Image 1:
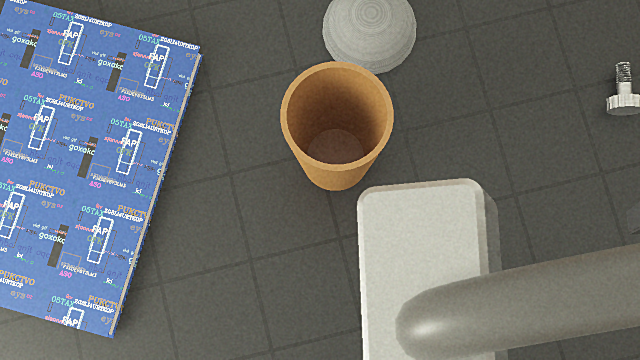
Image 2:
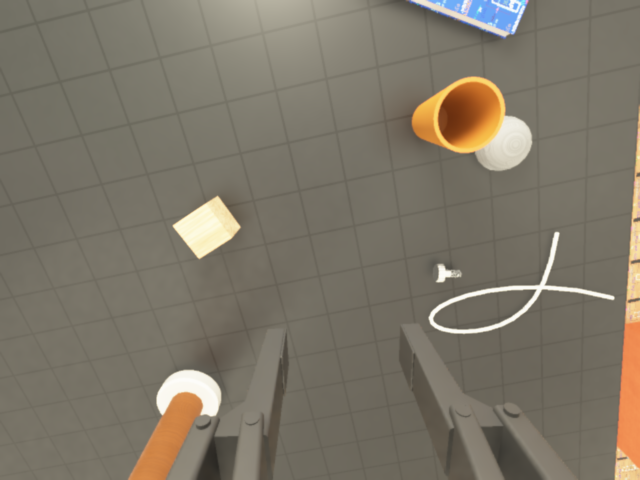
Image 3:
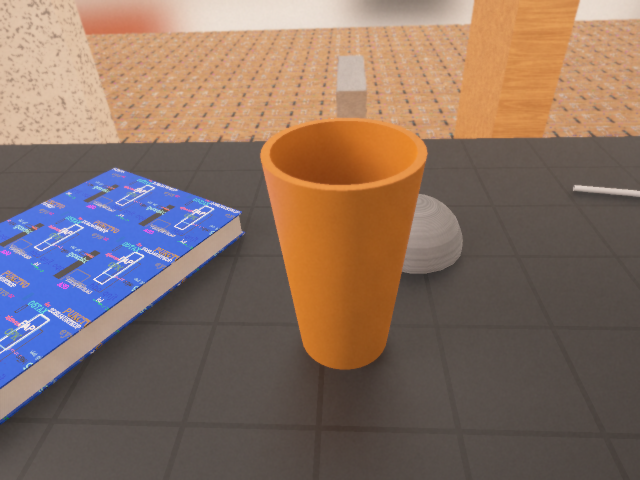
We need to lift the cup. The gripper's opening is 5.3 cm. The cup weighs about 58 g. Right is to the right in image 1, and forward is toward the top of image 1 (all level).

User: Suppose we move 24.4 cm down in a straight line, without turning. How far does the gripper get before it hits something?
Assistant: All the way
